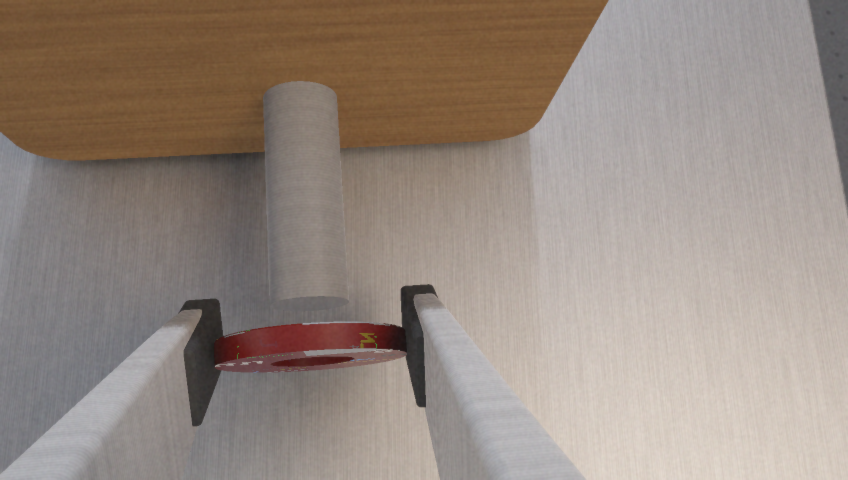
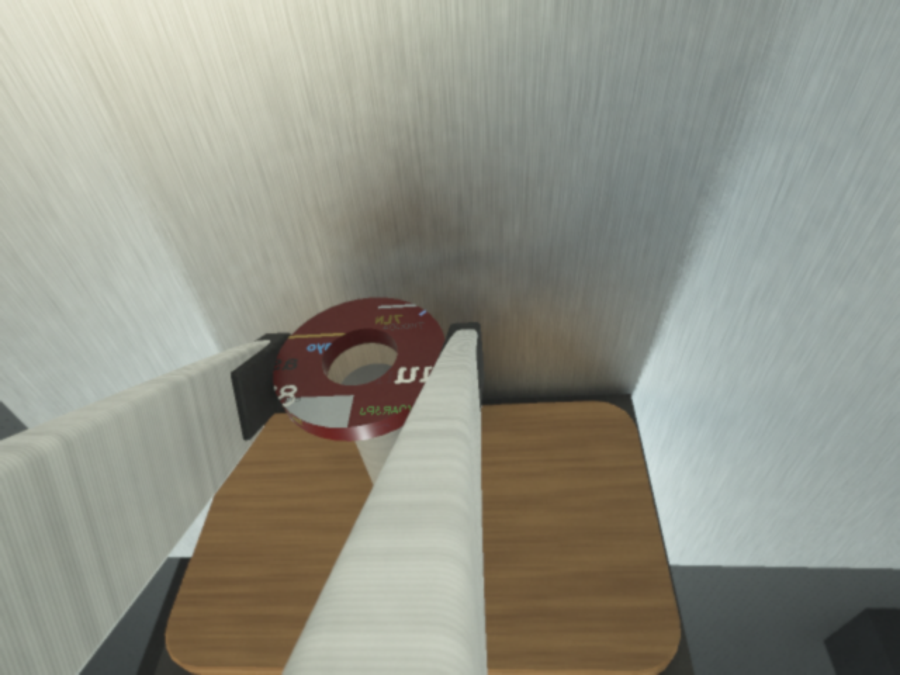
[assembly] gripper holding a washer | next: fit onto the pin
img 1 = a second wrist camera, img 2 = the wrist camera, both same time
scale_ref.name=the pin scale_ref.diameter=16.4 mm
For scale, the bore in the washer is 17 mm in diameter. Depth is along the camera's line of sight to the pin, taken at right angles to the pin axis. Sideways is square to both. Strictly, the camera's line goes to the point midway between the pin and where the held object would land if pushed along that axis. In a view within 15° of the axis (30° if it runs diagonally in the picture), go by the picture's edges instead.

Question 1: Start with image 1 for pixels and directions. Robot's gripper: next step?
It's lined up and straight, so guide it straight on.
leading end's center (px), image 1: (311, 337)
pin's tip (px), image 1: (309, 304)
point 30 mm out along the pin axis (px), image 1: (316, 453)
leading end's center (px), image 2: (364, 370)
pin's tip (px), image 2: (371, 389)
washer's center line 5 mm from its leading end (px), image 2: (359, 355)
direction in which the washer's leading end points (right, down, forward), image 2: [0.11, 0.70, 0.71]
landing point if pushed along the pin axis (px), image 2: (371, 389)
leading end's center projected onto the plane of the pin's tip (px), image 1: (310, 304)
